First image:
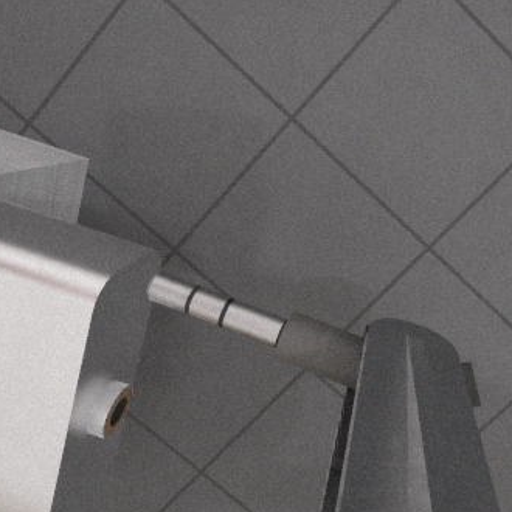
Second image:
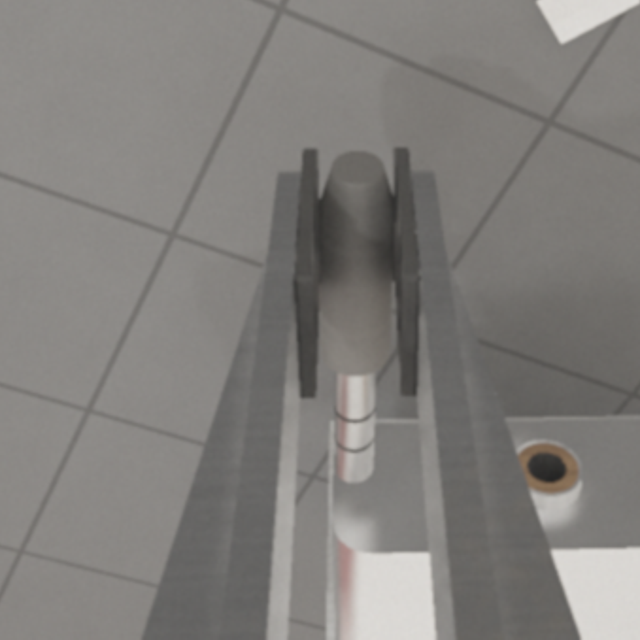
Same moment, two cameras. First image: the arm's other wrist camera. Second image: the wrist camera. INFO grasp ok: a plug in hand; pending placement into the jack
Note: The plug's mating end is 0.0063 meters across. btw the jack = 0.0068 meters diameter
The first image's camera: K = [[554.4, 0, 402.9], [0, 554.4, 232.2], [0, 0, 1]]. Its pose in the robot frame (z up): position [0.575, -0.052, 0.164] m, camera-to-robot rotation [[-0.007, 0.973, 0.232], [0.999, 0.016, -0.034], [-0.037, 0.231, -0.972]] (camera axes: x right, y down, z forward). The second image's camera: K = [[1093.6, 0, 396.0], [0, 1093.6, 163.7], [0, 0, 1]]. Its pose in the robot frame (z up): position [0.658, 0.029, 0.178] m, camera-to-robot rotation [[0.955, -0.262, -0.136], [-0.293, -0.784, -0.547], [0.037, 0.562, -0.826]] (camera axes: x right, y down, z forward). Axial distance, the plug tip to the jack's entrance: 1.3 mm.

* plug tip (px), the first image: [153, 284]
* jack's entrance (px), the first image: [118, 411]
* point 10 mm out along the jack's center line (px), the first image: [161, 424]
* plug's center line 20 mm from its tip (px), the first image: [241, 318]
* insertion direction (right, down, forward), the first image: [-0.95, -0.32, -0.04]
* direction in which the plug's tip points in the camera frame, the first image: [-0.94, -0.35, 0.04]
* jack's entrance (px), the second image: [546, 467]
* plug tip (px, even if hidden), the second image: [353, 469]
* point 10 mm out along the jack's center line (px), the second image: [552, 426]
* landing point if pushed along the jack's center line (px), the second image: [353, 475]
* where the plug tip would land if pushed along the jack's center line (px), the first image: [147, 282]
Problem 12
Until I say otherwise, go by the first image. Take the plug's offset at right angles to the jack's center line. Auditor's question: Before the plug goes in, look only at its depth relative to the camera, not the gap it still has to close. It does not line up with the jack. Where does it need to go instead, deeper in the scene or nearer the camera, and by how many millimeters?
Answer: Deeper in the scene, 18.3 mm
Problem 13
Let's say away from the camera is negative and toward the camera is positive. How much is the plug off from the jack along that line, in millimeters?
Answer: +18.3 mm
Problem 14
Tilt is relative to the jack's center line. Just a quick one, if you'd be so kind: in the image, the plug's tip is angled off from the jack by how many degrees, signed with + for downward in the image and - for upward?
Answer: -3.3°
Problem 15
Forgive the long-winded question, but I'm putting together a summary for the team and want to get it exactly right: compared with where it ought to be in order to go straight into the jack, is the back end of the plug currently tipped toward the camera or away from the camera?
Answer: Toward
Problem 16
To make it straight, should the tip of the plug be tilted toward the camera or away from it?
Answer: The tip should be tilted 3.9° toward the camera.
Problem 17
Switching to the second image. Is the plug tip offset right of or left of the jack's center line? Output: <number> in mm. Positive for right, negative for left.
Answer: -32.2
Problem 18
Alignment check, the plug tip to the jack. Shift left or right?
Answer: right
